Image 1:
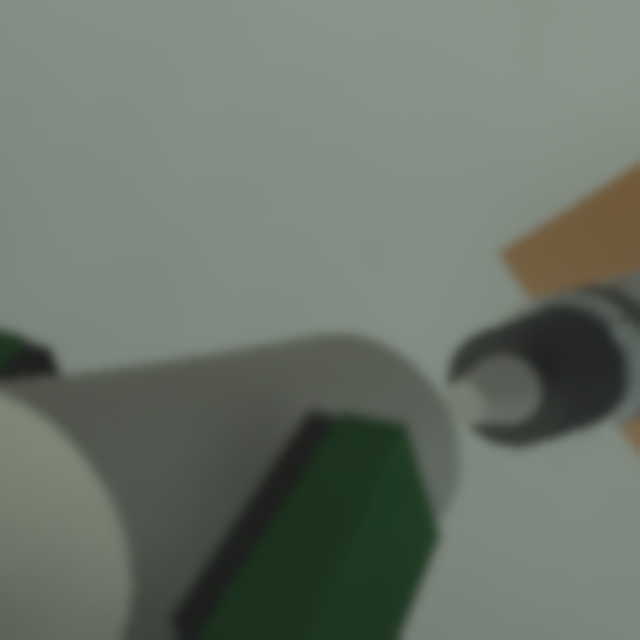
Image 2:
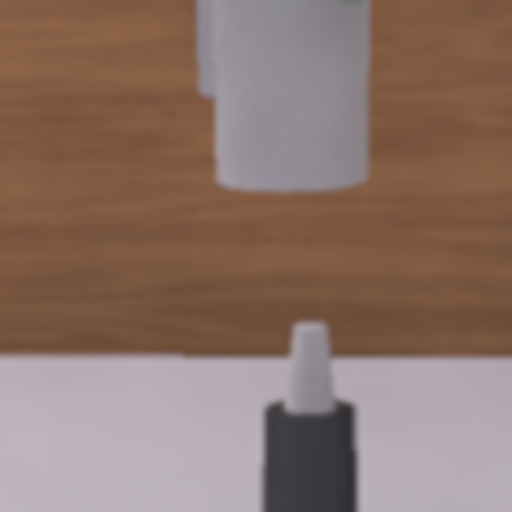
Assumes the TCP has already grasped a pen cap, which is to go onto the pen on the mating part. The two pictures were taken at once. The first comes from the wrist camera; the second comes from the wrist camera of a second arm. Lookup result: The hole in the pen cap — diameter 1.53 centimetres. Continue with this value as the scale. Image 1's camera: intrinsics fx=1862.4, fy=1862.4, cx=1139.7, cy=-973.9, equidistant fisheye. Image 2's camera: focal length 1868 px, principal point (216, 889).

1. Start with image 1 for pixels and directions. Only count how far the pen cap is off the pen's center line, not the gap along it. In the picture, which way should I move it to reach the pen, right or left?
right
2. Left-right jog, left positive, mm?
-2.4 mm
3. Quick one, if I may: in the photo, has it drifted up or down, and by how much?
Down, 1.4 mm
